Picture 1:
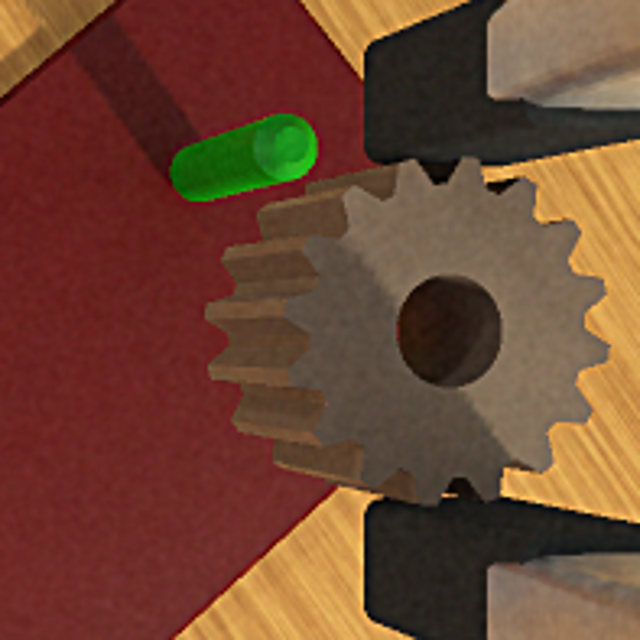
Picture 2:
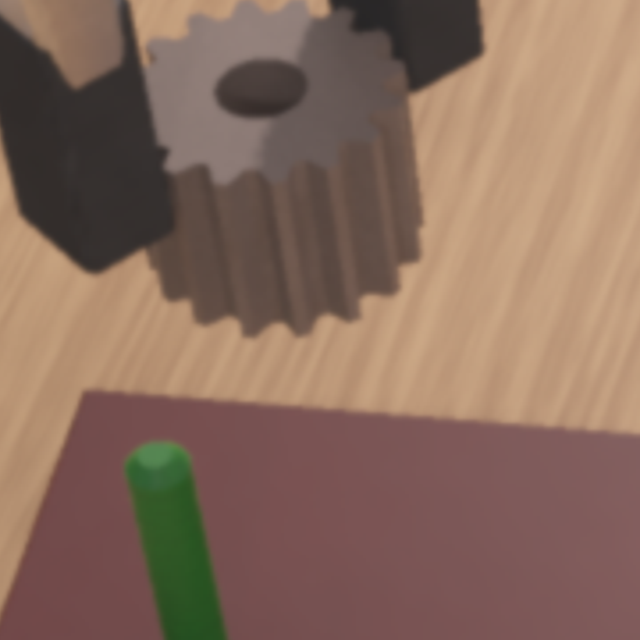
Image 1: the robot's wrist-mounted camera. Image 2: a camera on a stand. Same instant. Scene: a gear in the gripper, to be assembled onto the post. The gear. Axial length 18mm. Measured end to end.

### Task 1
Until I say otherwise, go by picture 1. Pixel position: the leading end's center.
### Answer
(351, 331)

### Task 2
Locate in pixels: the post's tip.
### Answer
(291, 145)

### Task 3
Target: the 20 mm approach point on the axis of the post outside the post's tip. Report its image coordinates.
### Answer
(382, 117)

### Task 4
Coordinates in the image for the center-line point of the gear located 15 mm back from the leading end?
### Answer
(433, 331)

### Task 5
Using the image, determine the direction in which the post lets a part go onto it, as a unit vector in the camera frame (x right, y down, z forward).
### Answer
[-0.18, 0.00, 0.98]

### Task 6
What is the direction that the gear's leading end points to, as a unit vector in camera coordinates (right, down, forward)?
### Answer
[-0.18, 0.00, 0.98]

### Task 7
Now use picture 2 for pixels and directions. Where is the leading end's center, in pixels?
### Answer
(286, 243)

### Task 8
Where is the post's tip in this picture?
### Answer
(155, 454)

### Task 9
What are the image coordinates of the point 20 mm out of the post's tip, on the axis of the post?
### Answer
(119, 293)

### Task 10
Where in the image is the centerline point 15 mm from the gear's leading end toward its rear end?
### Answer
(265, 112)

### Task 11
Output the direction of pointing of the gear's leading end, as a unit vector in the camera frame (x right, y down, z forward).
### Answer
[0.04, 0.63, 0.77]

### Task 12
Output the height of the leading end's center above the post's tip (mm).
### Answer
16.0 mm

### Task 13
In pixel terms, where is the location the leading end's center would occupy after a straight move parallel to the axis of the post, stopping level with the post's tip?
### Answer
(308, 372)

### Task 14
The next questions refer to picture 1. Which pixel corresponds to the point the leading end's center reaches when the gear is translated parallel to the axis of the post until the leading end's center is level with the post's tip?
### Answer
(281, 331)

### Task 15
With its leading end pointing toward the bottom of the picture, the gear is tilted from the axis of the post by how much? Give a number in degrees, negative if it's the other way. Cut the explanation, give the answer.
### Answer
0

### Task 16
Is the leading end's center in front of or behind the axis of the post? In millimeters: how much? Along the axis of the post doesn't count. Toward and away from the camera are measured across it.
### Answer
in front, 3.5 mm

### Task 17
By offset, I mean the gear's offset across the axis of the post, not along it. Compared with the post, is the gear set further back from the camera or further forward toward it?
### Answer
Further forward

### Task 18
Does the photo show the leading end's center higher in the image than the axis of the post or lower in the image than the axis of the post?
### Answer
lower

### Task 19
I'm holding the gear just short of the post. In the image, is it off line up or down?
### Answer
down

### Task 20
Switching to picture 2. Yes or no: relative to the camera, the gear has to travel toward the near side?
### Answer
Yes

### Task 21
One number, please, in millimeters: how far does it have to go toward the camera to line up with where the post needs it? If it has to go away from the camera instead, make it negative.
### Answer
+7.2 mm
